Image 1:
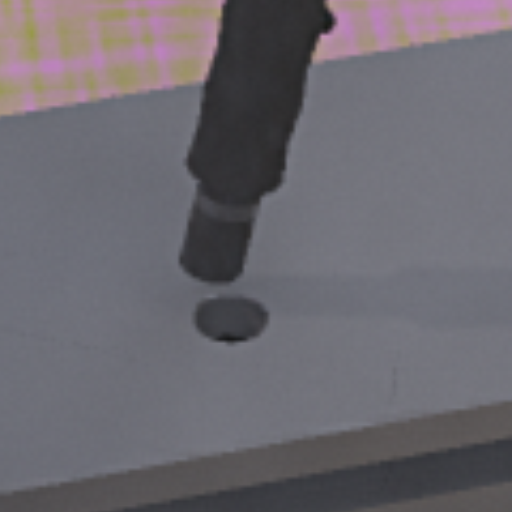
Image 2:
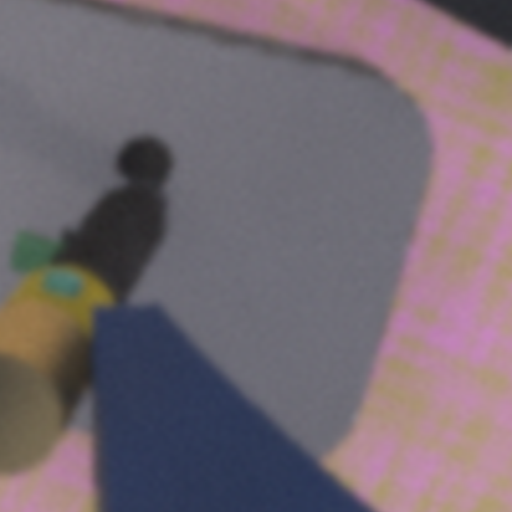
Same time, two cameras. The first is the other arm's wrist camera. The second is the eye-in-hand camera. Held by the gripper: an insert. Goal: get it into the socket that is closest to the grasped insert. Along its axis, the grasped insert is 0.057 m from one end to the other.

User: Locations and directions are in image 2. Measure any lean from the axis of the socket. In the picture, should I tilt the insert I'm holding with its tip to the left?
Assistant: Yes

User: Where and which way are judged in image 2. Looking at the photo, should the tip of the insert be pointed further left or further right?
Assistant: It should be pointed further left.

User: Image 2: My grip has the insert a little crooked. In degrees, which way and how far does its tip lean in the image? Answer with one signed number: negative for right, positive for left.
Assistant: -13°

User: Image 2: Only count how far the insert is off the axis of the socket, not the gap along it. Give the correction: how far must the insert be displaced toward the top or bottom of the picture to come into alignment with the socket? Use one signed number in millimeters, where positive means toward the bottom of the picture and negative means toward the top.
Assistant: -3.2 mm

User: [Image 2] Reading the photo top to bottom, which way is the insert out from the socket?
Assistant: Toward the bottom
